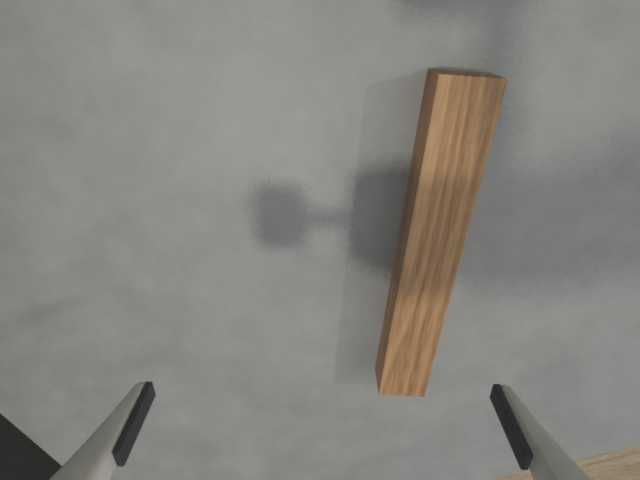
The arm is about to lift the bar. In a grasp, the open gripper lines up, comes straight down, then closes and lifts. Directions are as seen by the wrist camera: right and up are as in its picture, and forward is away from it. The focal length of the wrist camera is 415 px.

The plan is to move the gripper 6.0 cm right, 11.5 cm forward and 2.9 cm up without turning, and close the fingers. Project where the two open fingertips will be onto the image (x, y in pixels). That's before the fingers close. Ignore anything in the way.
(344, 261) and (513, 262)

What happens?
It's held firmly, and lifts cleanly.
